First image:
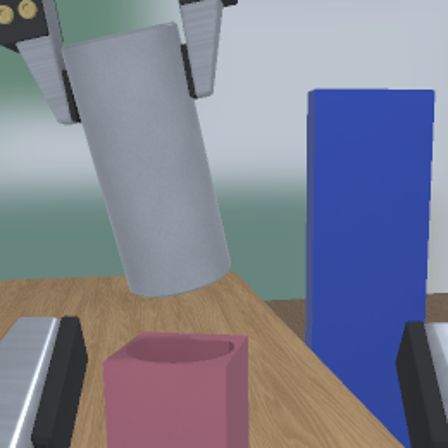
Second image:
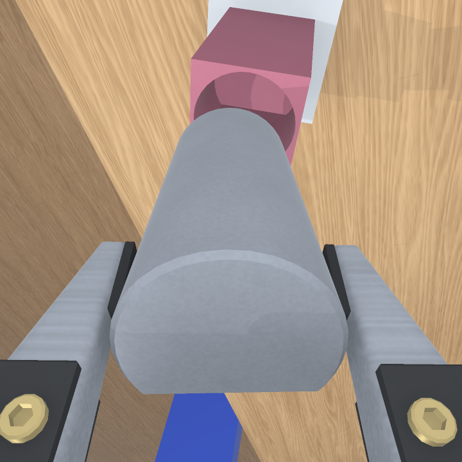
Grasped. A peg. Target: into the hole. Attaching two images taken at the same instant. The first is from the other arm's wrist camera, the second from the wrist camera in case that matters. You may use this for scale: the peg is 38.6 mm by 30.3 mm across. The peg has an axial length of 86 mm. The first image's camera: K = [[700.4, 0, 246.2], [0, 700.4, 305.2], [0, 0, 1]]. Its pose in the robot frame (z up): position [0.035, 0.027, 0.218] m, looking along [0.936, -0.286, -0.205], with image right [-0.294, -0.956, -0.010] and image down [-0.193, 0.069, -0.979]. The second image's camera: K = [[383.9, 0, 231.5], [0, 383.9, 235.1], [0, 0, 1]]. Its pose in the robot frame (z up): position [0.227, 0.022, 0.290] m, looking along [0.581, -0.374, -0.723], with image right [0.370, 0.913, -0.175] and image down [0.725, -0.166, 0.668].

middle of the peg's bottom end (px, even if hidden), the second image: (229, 163)
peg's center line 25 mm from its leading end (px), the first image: (164, 212)
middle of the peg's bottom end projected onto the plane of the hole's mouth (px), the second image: (241, 128)
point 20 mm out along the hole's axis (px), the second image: (235, 149)
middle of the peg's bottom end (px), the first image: (180, 277)
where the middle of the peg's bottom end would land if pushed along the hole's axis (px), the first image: (182, 346)

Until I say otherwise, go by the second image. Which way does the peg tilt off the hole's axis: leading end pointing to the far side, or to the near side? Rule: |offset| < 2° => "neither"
far side

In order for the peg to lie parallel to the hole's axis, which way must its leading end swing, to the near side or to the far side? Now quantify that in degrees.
14.0° to the near side

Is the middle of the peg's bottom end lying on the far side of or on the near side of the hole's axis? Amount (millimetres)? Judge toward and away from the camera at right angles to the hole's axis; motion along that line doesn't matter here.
1.8 mm to the far side

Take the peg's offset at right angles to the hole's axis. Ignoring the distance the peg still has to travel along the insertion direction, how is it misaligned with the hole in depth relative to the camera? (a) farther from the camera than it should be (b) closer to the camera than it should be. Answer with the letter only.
a
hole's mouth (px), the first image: (180, 347)

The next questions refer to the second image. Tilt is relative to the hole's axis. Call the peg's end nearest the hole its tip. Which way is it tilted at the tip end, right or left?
left

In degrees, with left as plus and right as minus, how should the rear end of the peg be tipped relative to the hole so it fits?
+6.4°
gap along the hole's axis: 26.6 mm

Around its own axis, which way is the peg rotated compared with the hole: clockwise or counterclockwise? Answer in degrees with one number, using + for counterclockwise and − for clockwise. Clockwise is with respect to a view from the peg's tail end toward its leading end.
7.5

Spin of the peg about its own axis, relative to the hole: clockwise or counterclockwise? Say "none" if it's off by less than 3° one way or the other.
counterclockwise
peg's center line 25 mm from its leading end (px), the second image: (229, 193)
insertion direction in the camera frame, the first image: [0.01, 0.98, 0.21]
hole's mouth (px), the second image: (243, 124)
